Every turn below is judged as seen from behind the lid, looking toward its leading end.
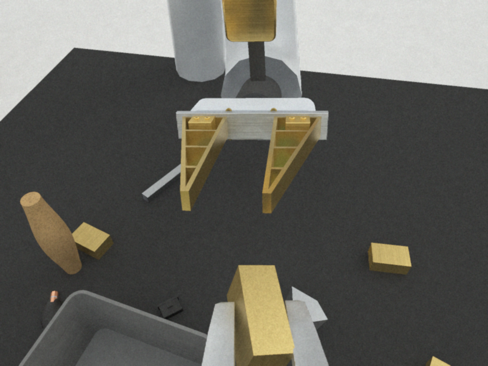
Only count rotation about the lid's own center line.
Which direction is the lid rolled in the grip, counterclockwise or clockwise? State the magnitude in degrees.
clockwise, 14 degrees
